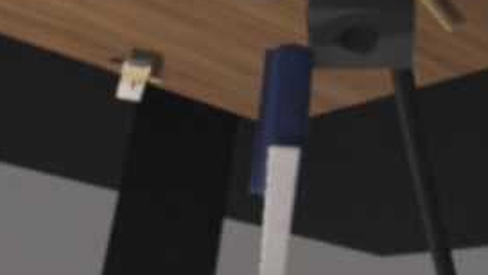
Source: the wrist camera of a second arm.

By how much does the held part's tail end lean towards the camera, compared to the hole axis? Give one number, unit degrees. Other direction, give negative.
-10.5
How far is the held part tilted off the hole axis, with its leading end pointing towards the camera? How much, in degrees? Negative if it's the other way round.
10.5
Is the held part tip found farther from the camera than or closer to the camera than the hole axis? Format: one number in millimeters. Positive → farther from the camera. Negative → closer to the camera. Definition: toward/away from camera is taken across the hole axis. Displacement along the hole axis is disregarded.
0.5
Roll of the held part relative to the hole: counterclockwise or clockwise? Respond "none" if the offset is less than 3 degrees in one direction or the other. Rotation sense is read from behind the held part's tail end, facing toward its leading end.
Clockwise
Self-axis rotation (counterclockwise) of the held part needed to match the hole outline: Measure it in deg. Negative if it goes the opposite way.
7.5
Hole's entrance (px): (360, 40)
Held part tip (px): (293, 53)
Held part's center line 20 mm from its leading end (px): (276, 227)
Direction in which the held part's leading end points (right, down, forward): [0.03, -0.83, 0.56]
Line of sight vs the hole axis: 50.2 degrees
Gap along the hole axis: 1.9 mm
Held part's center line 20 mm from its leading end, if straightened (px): (280, 213)
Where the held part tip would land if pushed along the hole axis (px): (294, 40)
